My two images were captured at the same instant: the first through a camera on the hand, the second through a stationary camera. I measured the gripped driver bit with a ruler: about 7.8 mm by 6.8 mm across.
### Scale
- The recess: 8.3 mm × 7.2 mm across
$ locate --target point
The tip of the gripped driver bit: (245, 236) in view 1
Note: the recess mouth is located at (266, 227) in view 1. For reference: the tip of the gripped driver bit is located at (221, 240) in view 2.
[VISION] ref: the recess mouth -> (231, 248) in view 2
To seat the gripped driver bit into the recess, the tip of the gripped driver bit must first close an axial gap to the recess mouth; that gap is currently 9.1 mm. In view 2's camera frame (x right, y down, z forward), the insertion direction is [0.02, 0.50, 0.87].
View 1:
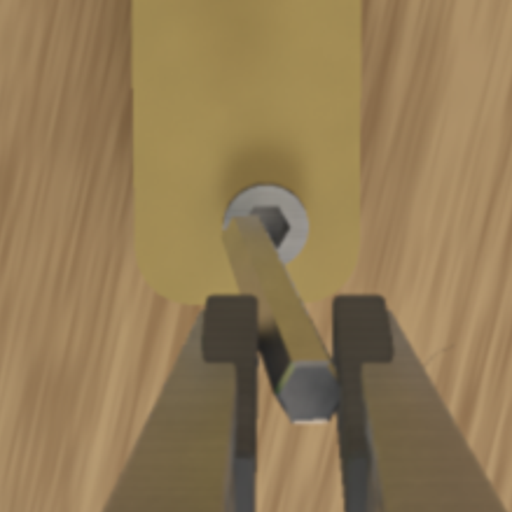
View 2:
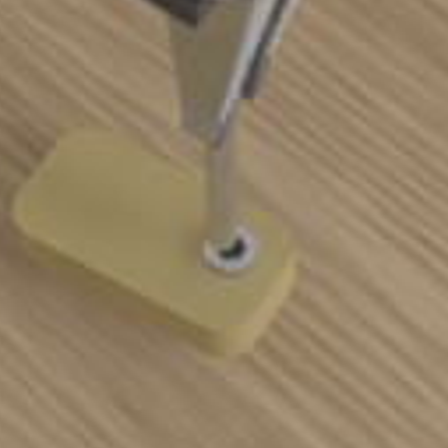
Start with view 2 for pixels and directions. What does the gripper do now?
Swing the gripped driver bit's back end 3° to the left and 2° nearer to the camera, pivoting on its tip. Shift the gripped driver bit 3 mm to the right and 3 mm further from the camera. Then slide it straight in.
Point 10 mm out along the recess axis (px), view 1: (268, 239)
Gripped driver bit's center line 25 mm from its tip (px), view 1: (261, 274)
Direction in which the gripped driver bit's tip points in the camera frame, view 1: [-0.11, -0.14, 0.98]
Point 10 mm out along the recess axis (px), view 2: (229, 228)
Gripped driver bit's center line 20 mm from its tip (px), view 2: (221, 195)
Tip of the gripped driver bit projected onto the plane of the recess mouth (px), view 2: (223, 257)
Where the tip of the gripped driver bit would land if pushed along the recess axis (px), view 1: (243, 225)
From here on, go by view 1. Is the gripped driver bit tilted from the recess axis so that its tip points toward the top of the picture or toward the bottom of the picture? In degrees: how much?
1° up
